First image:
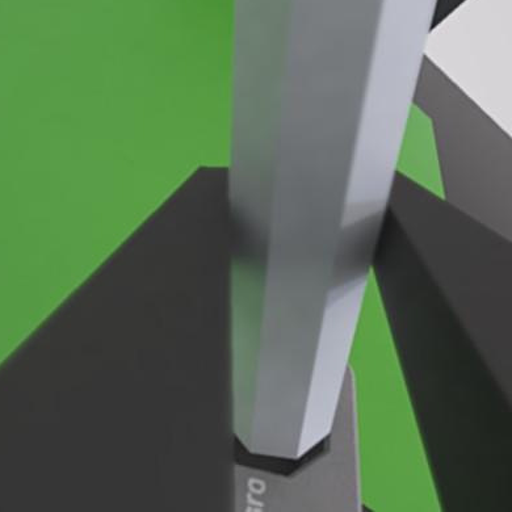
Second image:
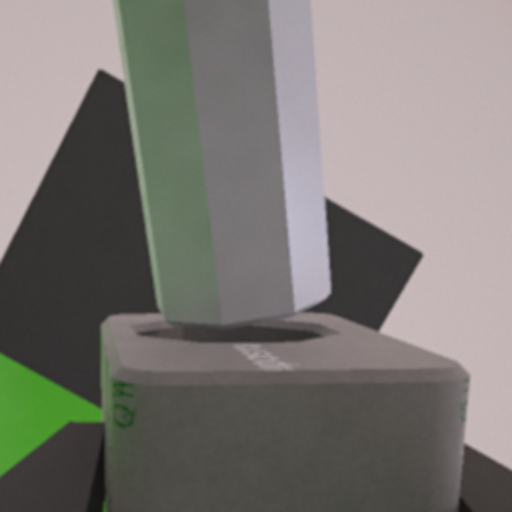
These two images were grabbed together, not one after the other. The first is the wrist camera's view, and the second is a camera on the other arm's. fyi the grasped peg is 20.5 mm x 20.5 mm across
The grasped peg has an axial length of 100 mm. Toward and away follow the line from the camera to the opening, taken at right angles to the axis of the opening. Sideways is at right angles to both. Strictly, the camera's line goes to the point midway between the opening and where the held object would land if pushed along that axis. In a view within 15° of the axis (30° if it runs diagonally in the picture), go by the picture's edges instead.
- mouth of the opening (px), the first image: (267,412)
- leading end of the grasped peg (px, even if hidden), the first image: (276,406)
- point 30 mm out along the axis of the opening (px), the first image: (306,311)
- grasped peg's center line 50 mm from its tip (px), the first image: (299,235)
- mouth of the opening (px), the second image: (231,329)
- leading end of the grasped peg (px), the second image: (242,305)
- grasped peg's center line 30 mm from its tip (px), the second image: (213,46)
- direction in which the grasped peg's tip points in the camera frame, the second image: [0.15, 0.91, 0.38]
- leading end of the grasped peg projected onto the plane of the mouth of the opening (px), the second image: (241,329)
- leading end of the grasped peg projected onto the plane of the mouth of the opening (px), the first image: (272,415)
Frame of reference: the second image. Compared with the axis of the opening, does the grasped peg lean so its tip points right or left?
right
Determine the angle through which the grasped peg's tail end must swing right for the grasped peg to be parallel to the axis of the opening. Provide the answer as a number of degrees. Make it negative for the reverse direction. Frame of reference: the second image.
7.7
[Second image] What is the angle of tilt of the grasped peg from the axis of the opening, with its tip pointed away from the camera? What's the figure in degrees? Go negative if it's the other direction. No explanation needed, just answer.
9.1
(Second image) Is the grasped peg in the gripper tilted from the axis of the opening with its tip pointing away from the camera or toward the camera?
away
